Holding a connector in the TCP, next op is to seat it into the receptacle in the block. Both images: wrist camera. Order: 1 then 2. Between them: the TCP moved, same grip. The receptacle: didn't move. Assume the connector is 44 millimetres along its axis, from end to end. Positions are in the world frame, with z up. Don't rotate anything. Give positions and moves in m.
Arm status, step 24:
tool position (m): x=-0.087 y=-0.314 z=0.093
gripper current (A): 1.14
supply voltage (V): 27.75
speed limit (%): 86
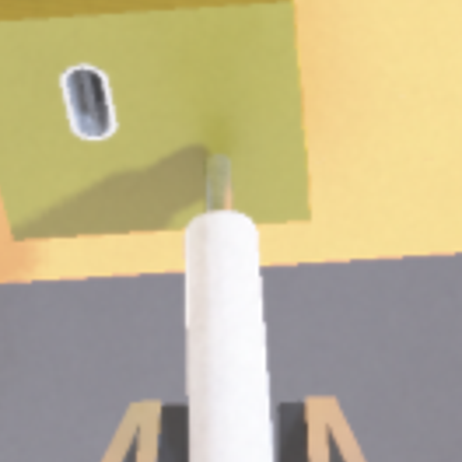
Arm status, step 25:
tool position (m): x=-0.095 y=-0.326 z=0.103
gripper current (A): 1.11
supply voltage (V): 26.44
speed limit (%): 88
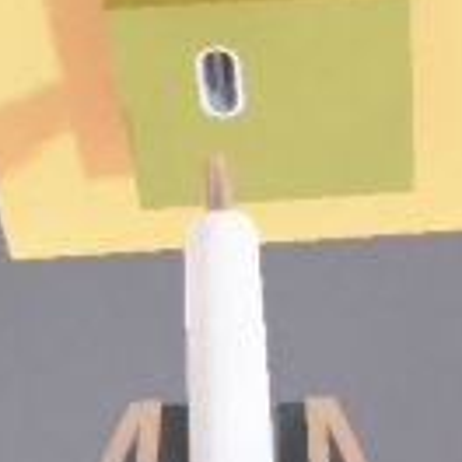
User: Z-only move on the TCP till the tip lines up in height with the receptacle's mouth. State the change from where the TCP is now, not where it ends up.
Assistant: x=0.000 y=0.000 z=-0.012
